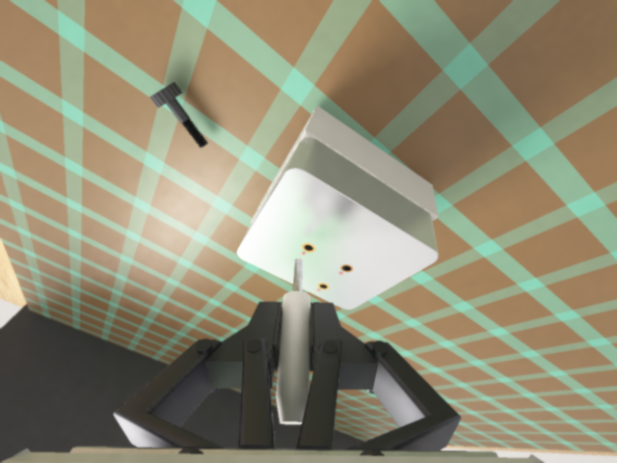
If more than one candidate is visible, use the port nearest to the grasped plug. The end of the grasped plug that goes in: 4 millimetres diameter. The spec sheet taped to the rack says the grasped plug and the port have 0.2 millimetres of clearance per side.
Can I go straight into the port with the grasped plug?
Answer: Not yet. Swing the grasped plug's rear end 12° left and 3° closer to the camera, pivoting on its tip. Shift the grasped plug 3 mm right. Then push it straight in.
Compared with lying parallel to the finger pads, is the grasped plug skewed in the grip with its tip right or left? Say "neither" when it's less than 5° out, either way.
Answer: neither
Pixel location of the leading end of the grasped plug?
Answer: (298, 259)
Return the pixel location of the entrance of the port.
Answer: (308, 247)
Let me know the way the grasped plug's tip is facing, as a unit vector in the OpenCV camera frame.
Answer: [0.01, -0.77, 0.63]
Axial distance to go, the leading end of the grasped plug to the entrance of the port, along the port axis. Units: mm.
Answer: 8 mm
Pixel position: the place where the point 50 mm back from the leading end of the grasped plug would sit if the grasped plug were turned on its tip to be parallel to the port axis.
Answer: (262, 381)
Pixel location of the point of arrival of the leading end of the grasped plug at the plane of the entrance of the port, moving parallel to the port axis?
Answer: (302, 246)
